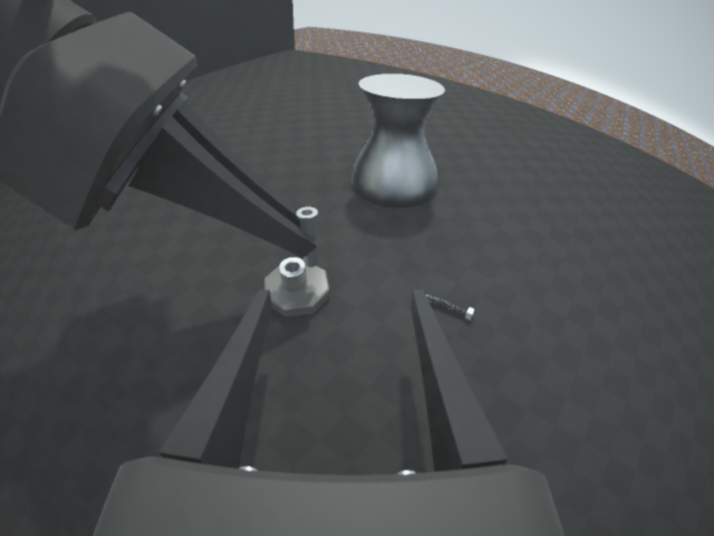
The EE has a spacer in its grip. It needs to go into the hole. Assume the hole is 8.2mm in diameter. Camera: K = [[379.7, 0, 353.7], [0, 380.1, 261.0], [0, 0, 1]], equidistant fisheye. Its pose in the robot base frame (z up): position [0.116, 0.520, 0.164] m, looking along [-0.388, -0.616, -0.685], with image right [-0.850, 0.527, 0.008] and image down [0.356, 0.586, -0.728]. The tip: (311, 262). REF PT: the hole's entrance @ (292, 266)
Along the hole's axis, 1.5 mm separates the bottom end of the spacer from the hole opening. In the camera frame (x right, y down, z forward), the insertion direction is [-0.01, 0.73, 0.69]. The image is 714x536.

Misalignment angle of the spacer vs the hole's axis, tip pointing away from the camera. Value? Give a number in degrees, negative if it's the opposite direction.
-5
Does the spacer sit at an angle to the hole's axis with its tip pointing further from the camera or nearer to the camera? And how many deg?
nearer, 5 degrees
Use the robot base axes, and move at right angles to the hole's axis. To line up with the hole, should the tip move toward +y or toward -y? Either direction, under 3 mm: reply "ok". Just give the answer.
-y
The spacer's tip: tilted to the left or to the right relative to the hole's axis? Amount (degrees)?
left, 1 degree
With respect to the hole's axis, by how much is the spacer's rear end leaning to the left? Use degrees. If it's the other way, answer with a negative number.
-1
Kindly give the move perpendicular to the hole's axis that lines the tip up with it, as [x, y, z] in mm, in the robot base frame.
[9.6, -4.3, 0.0]
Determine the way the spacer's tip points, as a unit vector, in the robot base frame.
[0.04, 0.08, -1.00]
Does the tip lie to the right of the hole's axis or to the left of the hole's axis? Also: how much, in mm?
right, 10 mm
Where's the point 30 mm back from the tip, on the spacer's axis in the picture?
(307, 215)
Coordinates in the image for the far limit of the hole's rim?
(291, 261)
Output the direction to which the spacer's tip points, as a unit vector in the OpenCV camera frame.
[0.00, 0.79, 0.62]
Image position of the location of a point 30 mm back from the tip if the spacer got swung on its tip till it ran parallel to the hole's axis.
(306, 218)
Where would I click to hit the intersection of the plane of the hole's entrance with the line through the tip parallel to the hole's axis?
(311, 264)
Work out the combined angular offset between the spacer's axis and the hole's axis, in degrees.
5 degrees
